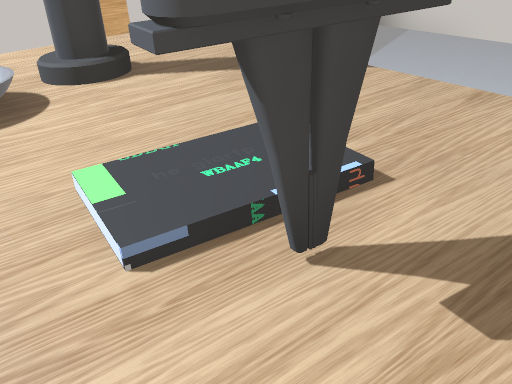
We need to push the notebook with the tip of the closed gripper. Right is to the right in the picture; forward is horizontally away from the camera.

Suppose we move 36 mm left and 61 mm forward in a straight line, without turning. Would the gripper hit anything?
Yes.
